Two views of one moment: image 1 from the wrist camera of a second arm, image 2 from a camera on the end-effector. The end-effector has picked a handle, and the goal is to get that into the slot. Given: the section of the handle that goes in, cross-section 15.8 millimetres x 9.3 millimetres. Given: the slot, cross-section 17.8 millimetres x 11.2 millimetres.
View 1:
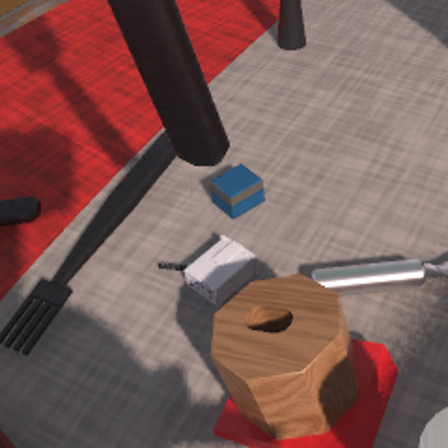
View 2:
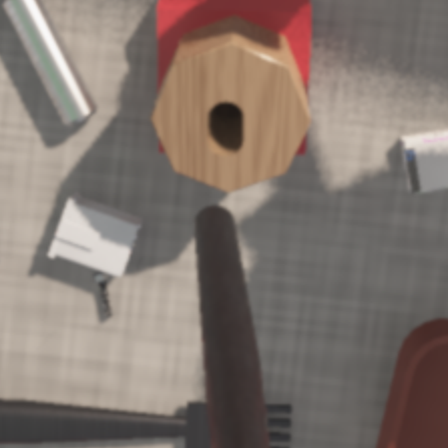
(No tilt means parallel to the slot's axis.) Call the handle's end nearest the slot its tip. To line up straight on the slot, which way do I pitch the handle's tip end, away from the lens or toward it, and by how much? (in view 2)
Toward the lens, 2°
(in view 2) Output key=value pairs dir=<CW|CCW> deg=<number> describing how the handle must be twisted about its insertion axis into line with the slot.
dir=CW deg=4
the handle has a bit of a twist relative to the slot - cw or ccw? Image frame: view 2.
ccw
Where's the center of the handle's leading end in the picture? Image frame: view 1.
(207, 159)
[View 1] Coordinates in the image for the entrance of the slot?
(268, 319)
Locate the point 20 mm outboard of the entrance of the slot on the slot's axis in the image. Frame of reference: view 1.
(252, 278)
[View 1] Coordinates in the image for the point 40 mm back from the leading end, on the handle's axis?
(157, 40)
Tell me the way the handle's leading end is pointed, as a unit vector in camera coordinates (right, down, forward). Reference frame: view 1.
[0.19, 0.59, 0.78]
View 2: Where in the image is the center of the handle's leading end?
(214, 230)
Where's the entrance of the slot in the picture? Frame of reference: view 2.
(225, 128)
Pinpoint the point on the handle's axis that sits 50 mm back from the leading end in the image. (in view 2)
(229, 354)
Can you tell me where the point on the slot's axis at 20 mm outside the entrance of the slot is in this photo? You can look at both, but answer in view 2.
(223, 153)
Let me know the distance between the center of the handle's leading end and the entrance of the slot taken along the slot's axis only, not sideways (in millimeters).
67.4 mm
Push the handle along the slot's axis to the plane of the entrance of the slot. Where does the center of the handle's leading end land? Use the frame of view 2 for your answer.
(224, 128)
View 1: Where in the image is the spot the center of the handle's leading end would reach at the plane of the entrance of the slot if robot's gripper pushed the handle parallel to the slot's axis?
(268, 318)
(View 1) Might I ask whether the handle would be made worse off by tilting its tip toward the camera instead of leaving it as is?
No
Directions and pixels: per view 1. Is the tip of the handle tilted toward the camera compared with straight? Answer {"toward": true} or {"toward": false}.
{"toward": false}
